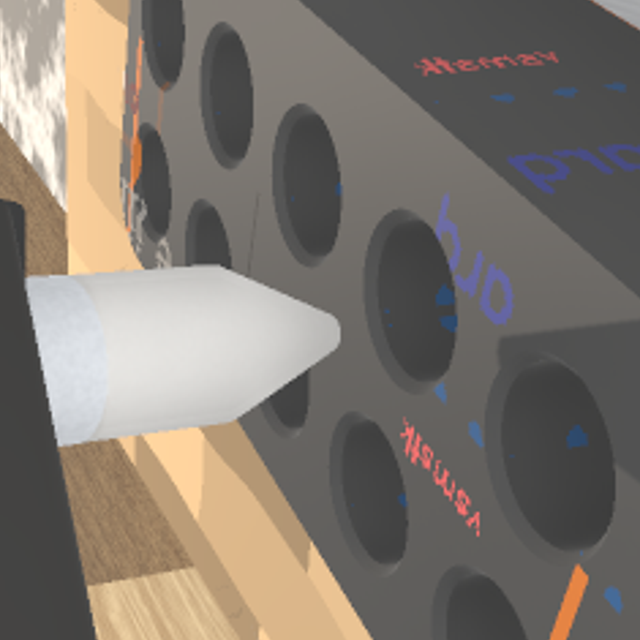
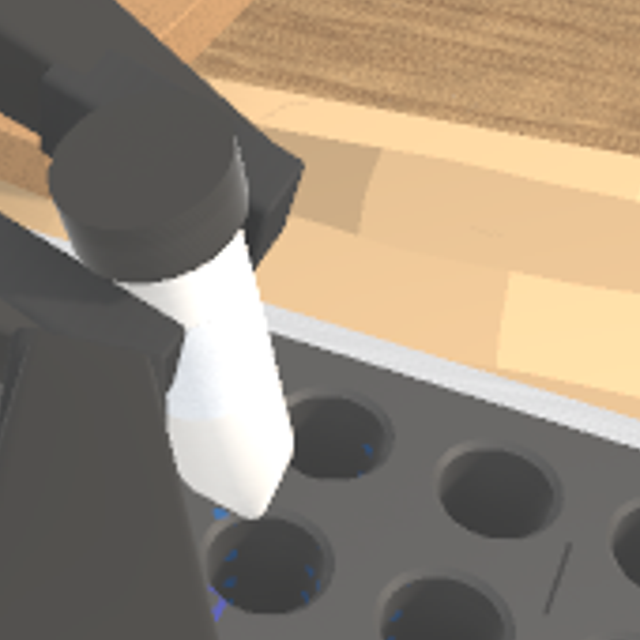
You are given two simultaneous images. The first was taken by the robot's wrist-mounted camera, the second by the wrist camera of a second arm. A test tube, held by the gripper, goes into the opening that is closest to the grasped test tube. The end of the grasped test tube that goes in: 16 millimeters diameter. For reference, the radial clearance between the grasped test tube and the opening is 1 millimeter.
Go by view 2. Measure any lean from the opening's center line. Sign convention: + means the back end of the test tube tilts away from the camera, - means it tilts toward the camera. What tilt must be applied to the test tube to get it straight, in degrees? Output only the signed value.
+6

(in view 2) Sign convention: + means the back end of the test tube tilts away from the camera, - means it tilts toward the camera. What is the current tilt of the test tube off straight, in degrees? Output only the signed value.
-6

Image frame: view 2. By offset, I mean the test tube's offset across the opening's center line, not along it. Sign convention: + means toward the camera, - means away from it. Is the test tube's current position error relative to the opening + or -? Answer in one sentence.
The error is -.

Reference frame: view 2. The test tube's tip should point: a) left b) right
a

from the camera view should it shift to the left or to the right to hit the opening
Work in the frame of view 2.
to the right

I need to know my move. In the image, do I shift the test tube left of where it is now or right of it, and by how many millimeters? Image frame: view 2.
Right of it, 2.7 mm

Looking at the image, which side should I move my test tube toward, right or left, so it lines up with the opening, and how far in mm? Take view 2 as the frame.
Right, 2.7 mm
